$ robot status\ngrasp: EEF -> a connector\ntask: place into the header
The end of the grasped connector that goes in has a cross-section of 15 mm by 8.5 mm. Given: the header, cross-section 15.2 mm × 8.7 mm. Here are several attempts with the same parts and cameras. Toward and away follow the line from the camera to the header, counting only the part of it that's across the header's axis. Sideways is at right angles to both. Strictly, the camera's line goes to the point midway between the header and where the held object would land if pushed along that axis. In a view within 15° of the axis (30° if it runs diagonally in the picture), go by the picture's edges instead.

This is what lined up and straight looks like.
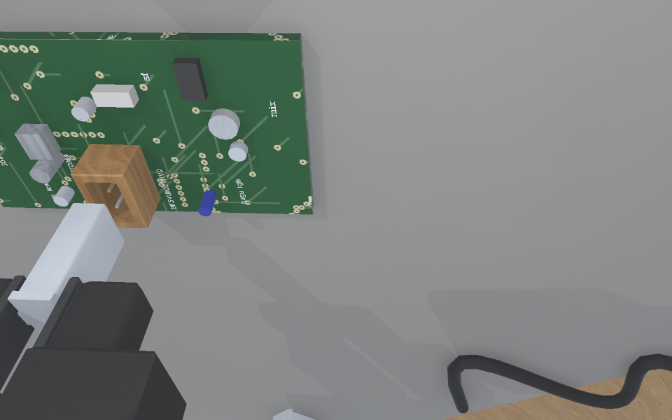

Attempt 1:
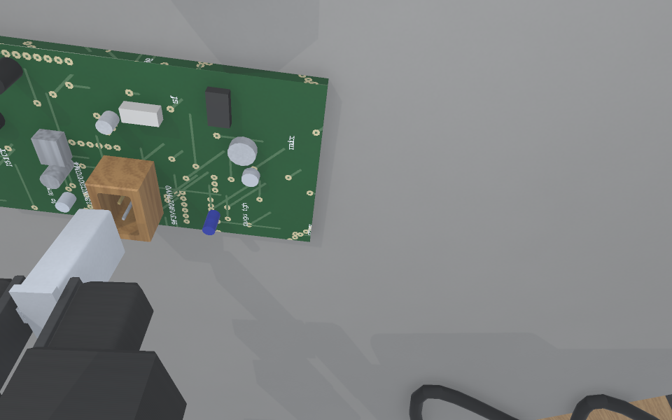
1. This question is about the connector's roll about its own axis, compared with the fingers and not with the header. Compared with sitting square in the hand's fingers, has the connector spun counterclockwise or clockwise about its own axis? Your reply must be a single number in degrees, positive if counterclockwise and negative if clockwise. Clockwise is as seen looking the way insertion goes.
-1.4

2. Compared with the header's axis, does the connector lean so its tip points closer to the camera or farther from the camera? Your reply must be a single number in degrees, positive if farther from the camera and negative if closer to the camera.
4.4

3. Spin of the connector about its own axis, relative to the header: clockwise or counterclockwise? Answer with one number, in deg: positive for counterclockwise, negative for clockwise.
6.1
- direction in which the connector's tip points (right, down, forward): [0.04, -0.62, 0.79]
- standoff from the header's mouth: 7 mm

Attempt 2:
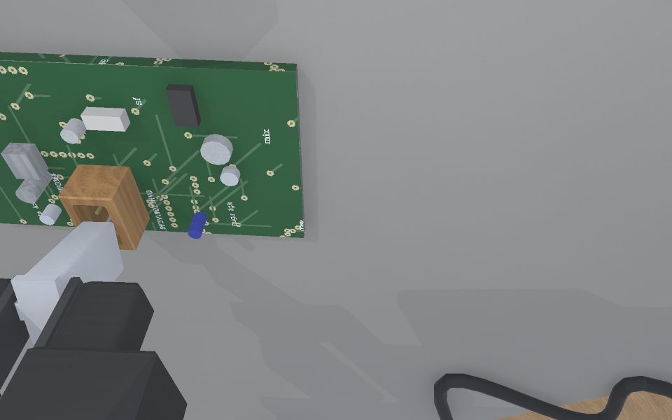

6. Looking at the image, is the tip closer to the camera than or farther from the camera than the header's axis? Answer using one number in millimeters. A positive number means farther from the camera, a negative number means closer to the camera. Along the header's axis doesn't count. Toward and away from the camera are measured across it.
4

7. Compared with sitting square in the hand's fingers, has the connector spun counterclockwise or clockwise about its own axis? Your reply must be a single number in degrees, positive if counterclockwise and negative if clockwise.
-0.1

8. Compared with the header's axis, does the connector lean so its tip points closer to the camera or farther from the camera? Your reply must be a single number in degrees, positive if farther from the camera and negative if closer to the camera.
18.8

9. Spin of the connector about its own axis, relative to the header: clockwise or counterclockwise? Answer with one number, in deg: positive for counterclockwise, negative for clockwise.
1.3
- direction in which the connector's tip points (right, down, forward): [0.00, -0.42, 0.91]
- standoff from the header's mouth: 3 mm

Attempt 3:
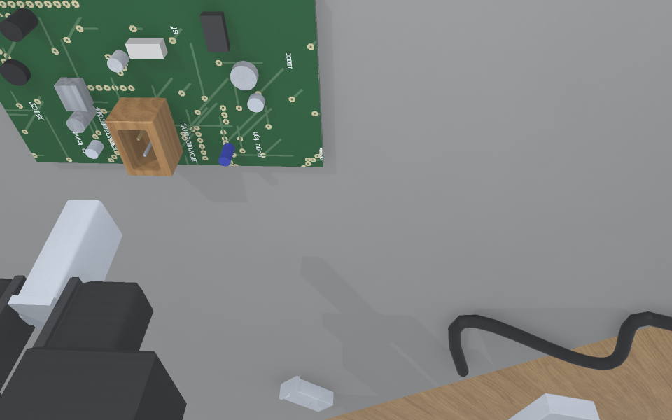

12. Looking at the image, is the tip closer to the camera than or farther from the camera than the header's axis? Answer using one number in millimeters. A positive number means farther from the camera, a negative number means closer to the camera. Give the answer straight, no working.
1

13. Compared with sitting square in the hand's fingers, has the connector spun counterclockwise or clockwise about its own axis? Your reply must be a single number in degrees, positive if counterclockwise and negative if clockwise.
0.0

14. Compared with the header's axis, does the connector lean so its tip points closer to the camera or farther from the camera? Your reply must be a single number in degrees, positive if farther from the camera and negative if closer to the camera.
-4.6

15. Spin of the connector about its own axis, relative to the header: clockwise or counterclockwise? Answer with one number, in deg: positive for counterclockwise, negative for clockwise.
-0.1
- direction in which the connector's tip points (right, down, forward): [0.05, -0.78, 0.62]
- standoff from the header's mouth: 27 mm

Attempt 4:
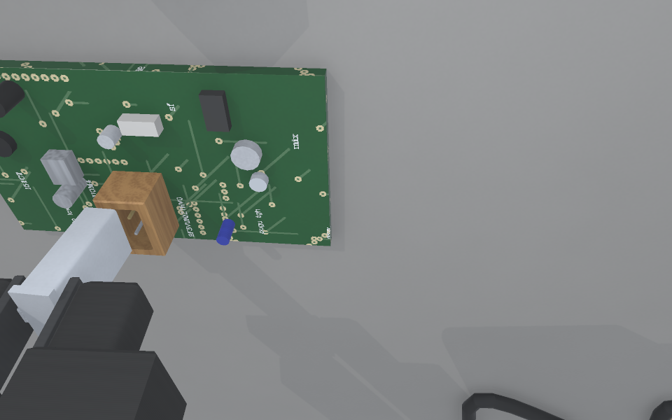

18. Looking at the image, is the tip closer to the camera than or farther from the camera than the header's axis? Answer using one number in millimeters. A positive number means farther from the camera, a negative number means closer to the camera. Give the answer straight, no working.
0

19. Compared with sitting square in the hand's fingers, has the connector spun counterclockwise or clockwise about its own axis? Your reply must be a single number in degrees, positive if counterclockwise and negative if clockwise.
-0.2

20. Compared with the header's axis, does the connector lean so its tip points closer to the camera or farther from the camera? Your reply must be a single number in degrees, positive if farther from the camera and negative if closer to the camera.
1.2

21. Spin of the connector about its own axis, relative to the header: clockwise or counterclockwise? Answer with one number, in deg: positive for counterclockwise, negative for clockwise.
0.0
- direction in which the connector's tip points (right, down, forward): [0.12, -0.64, 0.76]
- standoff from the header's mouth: 3 mm

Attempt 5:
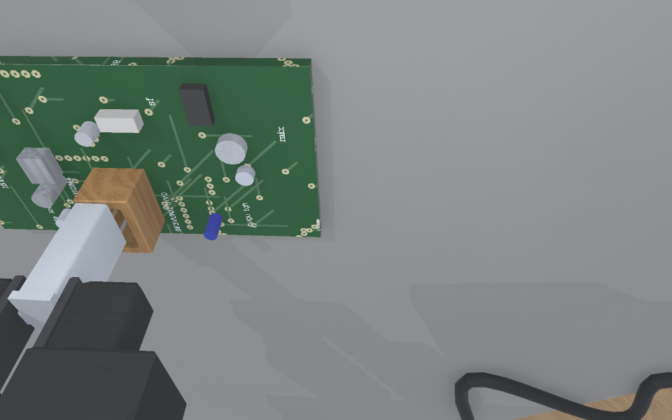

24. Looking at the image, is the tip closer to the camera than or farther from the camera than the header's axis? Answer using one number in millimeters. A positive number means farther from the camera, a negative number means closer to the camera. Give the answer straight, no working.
-1

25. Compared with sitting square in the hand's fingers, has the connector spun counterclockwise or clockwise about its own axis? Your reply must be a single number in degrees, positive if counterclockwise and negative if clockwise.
0.0

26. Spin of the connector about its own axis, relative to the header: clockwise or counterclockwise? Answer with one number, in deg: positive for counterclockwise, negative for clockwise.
0.0
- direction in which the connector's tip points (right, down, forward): [0.07, -0.72, 0.69]
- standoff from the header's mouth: 0 mm

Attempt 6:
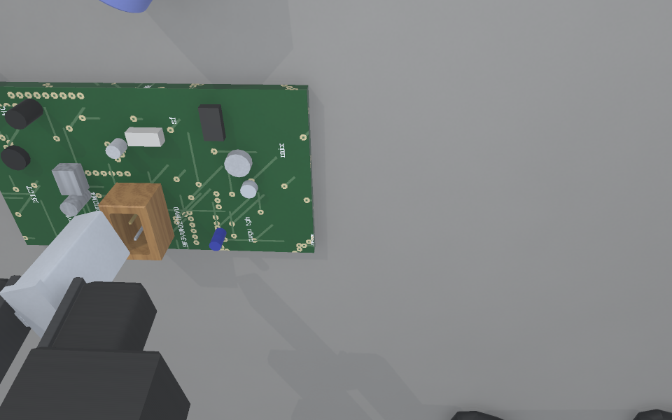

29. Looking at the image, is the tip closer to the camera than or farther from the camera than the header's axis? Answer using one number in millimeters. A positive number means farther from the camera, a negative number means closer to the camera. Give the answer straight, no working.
-7

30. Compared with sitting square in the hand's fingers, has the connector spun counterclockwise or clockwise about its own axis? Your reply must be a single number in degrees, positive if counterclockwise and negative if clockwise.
16.0

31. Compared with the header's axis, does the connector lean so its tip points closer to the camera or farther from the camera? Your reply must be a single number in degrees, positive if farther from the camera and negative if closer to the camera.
0.6

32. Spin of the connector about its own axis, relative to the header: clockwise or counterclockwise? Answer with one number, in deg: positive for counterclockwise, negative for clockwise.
16.0
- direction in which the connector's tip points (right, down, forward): [0.05, -0.56, 0.82]
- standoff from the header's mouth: 11 mm

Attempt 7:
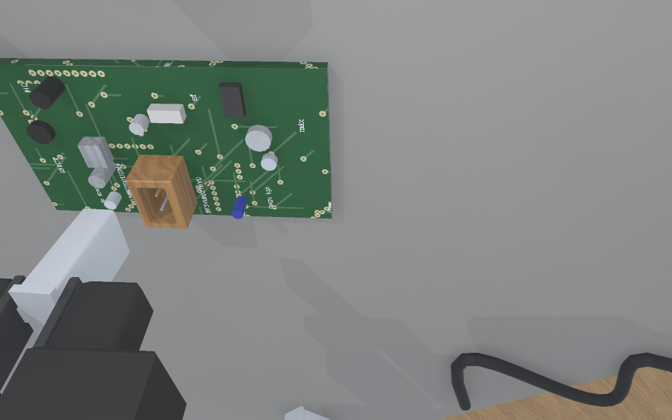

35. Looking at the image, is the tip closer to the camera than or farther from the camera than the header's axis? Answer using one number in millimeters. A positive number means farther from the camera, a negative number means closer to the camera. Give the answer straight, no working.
-7

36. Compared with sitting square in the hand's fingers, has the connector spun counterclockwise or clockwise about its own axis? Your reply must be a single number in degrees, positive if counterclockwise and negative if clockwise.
-0.1

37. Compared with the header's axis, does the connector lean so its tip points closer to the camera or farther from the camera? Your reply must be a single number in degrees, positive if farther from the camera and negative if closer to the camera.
3.7

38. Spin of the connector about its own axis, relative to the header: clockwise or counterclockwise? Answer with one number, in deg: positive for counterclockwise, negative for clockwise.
0.0
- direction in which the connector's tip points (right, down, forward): [0.09, -0.62, 0.78]
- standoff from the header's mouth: 21 mm
